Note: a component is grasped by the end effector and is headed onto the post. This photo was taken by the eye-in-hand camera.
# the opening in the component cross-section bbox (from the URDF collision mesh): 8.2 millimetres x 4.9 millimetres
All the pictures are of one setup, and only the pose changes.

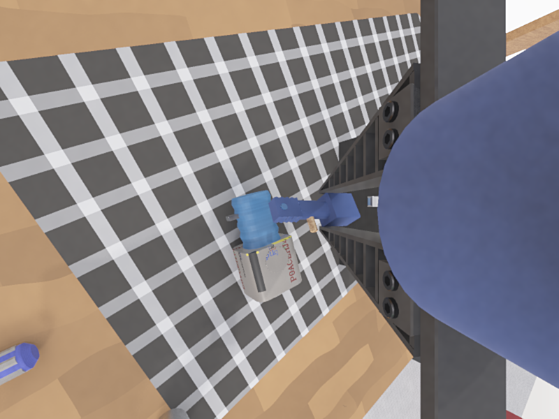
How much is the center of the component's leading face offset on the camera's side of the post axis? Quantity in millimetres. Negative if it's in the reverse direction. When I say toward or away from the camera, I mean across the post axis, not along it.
0
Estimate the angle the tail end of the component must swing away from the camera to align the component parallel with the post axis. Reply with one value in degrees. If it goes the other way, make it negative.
-0.1
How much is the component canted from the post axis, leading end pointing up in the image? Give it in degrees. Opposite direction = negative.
-0.3
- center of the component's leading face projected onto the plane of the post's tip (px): (368, 209)

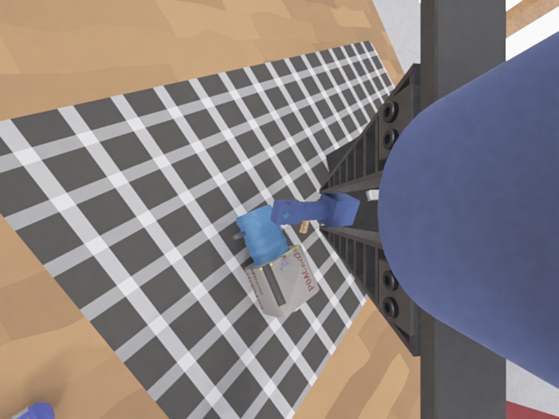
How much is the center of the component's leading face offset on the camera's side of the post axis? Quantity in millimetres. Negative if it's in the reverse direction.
2
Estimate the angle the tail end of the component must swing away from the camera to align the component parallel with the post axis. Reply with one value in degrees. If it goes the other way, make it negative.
-0.5
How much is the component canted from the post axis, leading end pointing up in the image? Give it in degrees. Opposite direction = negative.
-2.1
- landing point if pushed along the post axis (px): (371, 206)

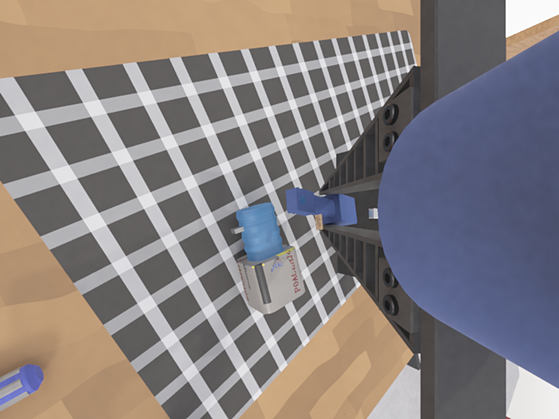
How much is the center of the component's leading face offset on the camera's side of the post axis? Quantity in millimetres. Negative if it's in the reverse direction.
-1
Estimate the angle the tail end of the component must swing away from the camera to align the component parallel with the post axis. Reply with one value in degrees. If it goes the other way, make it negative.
12.5
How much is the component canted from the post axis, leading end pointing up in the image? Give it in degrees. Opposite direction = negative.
-6.4
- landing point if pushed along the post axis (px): (368, 212)

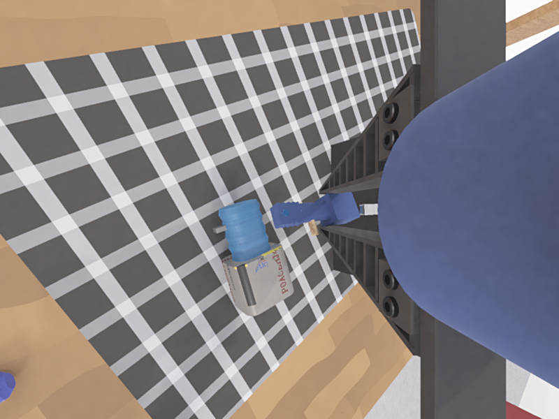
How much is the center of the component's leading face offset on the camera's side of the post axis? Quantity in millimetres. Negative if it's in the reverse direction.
-2
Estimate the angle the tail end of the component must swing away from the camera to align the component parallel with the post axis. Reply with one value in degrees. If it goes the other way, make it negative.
0.8
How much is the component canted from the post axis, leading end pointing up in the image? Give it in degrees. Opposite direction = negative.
2.8
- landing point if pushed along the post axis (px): (358, 207)

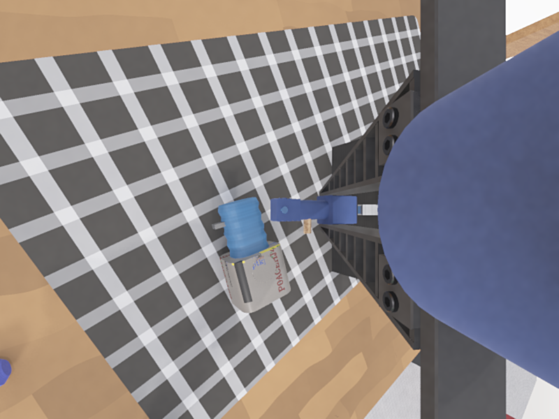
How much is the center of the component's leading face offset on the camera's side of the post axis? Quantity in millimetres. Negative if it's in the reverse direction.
0
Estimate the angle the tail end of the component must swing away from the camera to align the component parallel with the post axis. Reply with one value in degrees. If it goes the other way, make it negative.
0.0
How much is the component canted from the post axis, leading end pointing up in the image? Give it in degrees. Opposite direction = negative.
0.0
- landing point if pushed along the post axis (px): (359, 209)

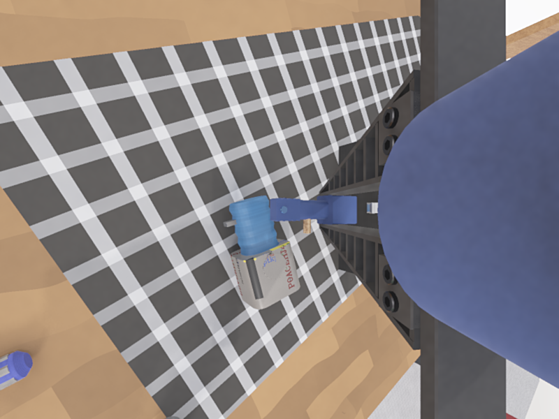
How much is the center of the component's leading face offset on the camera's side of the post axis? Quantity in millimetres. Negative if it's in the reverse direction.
-2
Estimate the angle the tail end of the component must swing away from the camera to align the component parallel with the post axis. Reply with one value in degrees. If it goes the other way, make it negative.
-0.2
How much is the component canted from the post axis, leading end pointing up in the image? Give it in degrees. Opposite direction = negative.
-0.2
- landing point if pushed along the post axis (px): (366, 209)

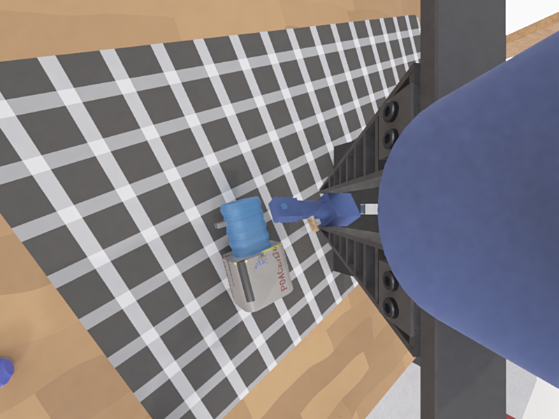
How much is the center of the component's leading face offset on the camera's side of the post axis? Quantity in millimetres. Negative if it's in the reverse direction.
-1
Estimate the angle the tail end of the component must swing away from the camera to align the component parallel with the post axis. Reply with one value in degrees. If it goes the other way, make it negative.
0.0
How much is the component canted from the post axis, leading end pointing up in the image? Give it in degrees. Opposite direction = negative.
0.0
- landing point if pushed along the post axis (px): (360, 209)

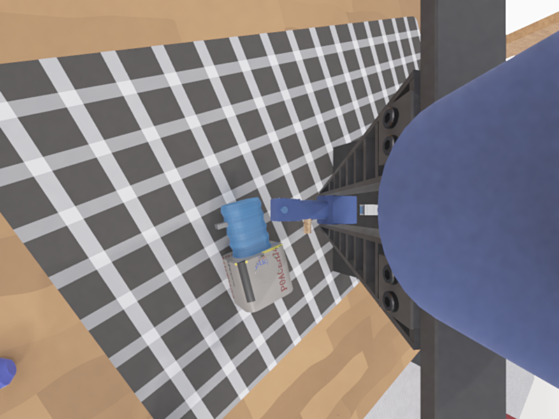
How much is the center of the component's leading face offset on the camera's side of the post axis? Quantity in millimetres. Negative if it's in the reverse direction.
0
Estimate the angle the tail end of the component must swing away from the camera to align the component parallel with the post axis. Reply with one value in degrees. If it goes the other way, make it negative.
-0.3
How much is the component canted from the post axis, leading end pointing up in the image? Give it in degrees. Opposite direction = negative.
-0.1
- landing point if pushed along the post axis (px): (361, 209)
